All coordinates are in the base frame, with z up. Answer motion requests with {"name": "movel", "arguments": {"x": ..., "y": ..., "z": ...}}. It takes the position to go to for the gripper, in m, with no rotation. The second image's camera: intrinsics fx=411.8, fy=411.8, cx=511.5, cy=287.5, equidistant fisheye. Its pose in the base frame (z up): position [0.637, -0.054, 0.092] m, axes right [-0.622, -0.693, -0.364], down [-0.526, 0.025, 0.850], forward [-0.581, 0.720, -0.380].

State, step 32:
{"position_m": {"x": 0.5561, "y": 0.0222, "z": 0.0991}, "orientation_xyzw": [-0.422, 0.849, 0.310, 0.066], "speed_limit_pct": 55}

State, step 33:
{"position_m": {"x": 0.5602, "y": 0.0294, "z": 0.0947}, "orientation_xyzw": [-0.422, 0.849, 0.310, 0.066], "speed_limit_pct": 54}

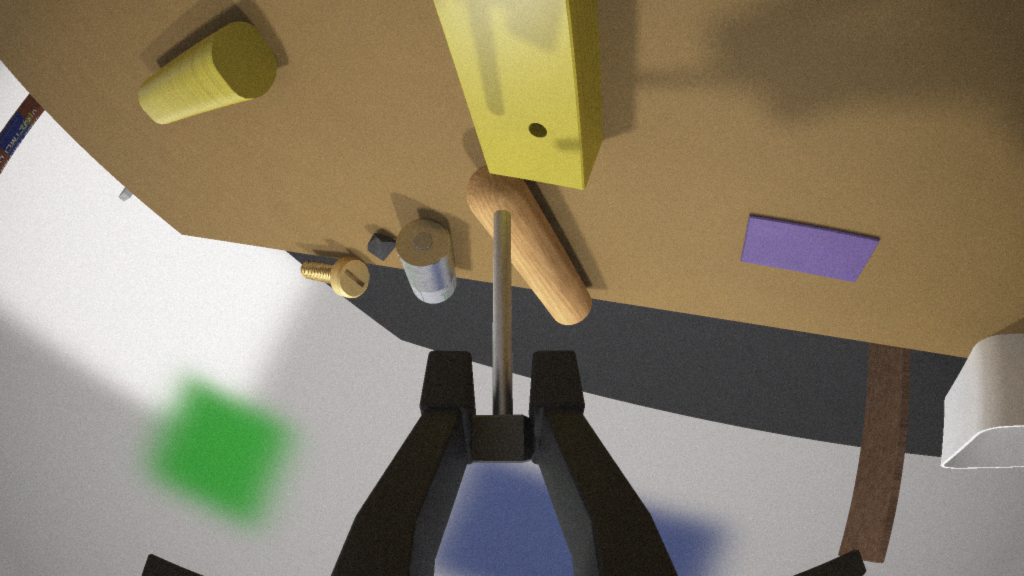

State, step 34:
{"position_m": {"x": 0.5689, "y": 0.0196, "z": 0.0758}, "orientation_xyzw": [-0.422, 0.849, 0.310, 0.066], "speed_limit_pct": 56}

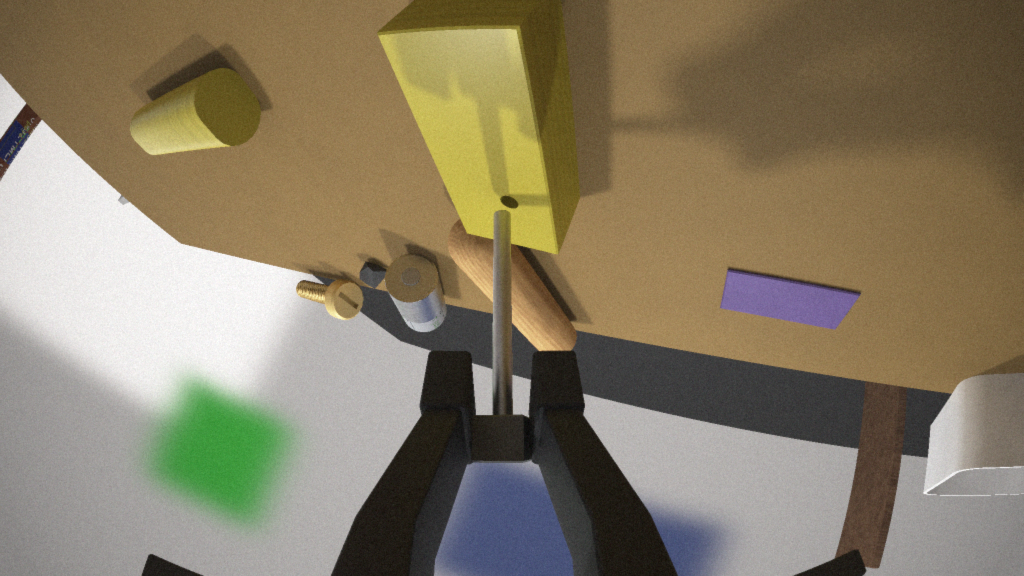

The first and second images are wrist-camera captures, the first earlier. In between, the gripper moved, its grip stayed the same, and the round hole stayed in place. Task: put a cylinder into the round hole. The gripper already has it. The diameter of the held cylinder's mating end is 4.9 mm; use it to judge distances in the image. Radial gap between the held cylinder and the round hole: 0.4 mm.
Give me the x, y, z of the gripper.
{"x": 0.5689, "y": 0.0196, "z": 0.0758}
